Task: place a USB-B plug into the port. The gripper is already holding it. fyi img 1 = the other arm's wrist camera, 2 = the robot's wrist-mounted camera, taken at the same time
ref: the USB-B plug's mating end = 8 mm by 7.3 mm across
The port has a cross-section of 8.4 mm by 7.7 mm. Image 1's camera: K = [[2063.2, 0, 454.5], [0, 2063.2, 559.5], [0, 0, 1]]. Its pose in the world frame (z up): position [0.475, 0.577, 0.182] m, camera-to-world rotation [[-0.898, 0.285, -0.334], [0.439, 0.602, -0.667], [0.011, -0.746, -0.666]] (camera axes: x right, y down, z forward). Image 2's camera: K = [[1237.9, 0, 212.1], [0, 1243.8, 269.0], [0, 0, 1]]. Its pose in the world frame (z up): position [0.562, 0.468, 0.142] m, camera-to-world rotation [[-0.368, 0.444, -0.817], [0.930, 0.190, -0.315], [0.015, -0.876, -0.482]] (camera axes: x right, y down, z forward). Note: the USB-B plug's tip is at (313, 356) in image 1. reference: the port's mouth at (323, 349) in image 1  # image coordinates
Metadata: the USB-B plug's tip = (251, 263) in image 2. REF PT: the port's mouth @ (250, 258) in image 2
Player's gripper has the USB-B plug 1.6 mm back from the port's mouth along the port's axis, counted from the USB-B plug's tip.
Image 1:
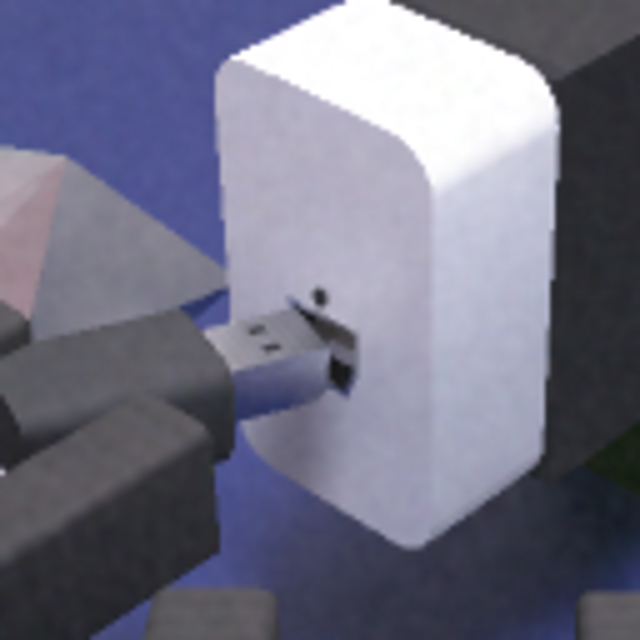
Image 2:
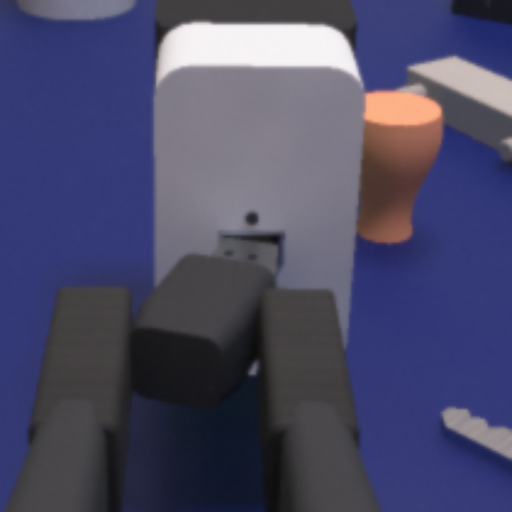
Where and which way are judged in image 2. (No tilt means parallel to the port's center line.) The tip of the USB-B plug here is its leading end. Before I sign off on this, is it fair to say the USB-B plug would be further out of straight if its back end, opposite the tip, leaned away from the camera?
No
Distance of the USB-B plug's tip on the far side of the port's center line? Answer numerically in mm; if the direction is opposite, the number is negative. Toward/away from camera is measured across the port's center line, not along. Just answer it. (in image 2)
0.0
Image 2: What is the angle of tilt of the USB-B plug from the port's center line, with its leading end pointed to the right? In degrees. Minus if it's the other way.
18.1
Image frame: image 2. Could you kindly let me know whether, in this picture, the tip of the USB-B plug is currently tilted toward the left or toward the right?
The tip is tilted toward the right.
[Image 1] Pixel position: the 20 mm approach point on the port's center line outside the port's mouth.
(180, 437)
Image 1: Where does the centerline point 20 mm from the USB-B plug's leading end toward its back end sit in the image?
(132, 401)
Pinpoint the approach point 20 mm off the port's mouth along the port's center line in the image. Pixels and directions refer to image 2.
(255, 328)
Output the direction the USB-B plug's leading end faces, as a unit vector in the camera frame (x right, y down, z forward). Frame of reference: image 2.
[0.31, -0.39, 0.87]
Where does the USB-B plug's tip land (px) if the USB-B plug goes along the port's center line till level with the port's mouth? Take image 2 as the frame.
(250, 258)
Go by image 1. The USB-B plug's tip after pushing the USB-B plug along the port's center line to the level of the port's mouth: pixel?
(323, 349)
